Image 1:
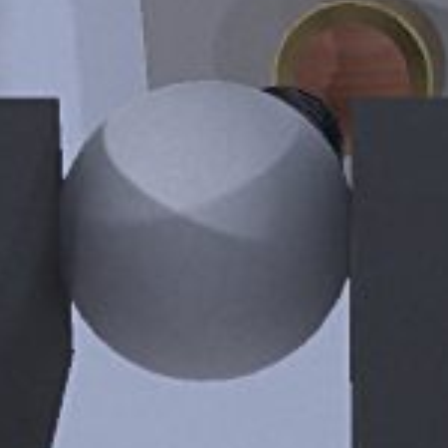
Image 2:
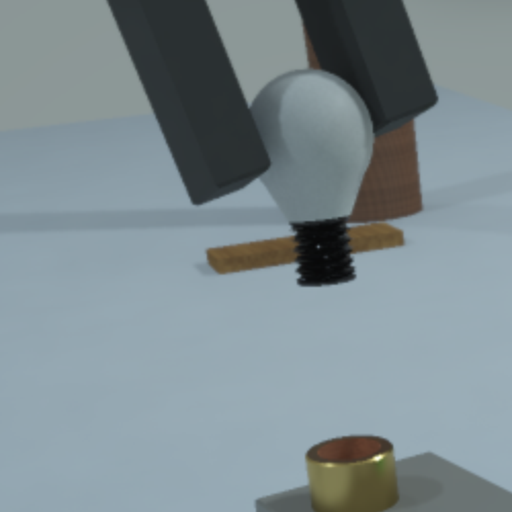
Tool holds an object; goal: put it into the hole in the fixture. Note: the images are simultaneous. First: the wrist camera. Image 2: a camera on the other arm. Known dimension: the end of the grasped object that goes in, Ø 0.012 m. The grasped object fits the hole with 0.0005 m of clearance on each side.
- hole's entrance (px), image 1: [351, 80]
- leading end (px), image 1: [285, 144]
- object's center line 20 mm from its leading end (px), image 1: [227, 206]
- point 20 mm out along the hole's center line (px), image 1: [315, 110]
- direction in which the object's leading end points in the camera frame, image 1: [0.22, -0.21, 0.95]
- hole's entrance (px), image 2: [348, 449]
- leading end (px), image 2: [327, 282]
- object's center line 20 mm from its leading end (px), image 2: [313, 173]
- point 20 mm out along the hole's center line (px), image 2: [337, 352]
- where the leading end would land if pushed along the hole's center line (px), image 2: [347, 448]
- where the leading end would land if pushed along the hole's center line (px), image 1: [351, 88]
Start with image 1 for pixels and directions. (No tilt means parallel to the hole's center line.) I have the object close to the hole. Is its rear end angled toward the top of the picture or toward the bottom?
Bottom
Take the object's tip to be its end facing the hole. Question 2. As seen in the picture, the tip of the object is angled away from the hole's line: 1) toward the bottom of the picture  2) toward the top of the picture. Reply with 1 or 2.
2
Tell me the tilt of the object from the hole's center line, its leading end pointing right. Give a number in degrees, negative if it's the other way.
1
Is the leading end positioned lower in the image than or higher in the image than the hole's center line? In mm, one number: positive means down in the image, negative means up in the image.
0.9
